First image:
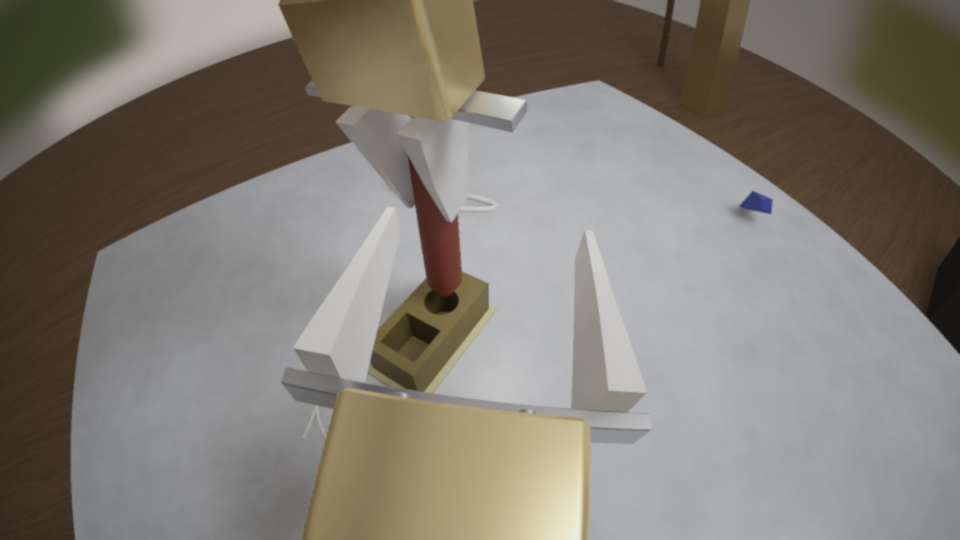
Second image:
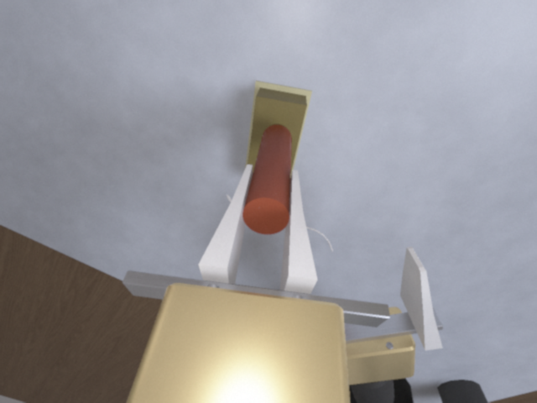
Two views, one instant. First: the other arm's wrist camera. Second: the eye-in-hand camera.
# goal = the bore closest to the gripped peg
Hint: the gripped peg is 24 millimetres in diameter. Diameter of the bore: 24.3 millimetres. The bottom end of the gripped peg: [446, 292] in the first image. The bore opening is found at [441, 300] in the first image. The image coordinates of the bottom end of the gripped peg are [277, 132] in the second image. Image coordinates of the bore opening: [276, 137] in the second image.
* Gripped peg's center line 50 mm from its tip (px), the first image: [440, 239]
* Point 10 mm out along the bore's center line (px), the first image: [440, 291]
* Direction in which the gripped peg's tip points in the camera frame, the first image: [0.02, 0.69, 0.73]
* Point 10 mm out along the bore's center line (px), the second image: [275, 142]
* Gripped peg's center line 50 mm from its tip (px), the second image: [274, 159]
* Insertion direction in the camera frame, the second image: [0.09, -0.58, 0.81]
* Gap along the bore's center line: 0.27 cm
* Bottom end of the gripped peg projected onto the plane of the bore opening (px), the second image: [278, 131]
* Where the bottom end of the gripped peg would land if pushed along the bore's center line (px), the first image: [446, 295]
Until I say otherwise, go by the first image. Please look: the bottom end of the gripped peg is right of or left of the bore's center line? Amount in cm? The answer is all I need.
Right, 0.40 cm
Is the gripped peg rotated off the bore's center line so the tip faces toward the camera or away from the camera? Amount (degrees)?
0°
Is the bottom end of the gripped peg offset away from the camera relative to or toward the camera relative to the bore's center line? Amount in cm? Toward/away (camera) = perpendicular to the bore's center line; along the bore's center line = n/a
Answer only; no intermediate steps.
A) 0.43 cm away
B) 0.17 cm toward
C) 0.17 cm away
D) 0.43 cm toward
A
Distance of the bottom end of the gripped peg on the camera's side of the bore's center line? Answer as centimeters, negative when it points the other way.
-0.43
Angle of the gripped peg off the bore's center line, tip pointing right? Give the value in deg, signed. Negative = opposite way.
0
